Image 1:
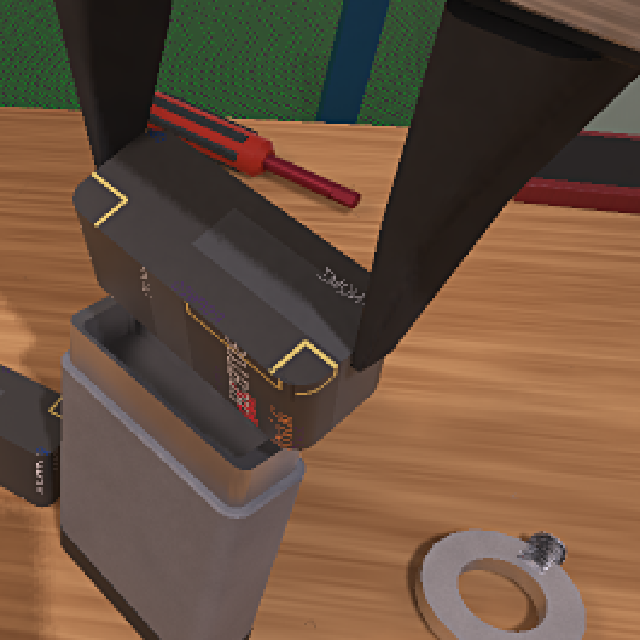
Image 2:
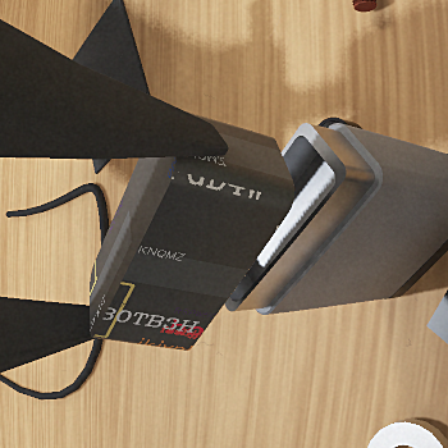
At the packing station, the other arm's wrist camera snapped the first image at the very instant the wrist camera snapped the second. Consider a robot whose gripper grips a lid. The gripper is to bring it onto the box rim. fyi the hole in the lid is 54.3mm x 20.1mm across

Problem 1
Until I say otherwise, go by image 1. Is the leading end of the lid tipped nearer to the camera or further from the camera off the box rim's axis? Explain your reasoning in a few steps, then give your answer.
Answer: If it were straight, the lid would be seen about 48° from end-on
It's seen about 31° from end-on
Its rear end leans 48 - 31 = 17° nearer to the camera, so its leading end points further from the camera
Answer: Further
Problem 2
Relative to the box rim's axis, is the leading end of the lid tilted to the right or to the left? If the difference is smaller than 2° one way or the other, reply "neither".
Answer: Right
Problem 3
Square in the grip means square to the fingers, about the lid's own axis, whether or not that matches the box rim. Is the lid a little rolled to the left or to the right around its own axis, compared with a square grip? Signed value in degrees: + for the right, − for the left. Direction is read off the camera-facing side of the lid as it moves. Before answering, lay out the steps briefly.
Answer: Across its leading end, its midline runs from (182, 360) to (271, 285)
Square in the fingers, that would run from (182, 361) to (270, 284)
So it's rolled about 1° to the left
Answer: -1
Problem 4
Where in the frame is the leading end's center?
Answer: (226, 322)
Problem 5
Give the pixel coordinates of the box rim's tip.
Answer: (181, 369)
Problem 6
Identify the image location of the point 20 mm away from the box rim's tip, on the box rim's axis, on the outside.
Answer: (193, 295)
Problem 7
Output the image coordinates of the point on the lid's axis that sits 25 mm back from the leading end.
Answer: (220, 246)
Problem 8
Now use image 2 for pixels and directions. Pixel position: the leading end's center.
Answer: (226, 252)
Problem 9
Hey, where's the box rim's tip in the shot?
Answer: (267, 223)
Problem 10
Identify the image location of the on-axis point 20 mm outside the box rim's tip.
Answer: (206, 221)
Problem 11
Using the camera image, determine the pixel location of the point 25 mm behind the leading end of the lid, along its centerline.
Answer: (126, 231)
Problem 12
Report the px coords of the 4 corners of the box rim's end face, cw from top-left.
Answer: (305, 118), (350, 172), (230, 315), (201, 262)
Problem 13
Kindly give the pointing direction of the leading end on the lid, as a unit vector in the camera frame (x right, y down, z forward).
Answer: [0.95, 0.19, 0.26]
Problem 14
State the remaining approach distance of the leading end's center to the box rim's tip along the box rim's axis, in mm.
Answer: 13.6 mm
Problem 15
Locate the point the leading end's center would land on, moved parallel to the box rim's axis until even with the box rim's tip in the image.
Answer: (266, 251)
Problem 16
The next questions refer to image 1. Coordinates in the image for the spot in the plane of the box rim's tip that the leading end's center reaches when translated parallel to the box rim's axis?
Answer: (217, 371)
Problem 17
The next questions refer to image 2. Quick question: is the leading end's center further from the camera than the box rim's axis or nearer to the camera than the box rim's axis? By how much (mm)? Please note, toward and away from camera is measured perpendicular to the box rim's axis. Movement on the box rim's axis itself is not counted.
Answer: 0.0 mm
